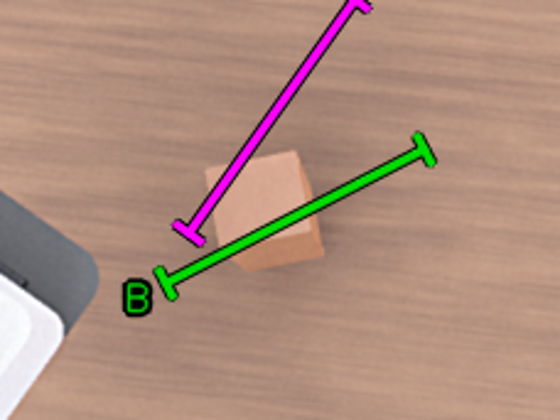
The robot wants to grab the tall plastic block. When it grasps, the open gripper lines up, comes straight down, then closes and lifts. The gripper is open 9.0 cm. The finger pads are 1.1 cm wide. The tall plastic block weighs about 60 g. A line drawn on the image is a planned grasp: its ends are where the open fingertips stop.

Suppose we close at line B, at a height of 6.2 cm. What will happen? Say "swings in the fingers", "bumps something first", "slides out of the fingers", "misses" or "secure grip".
secure grip
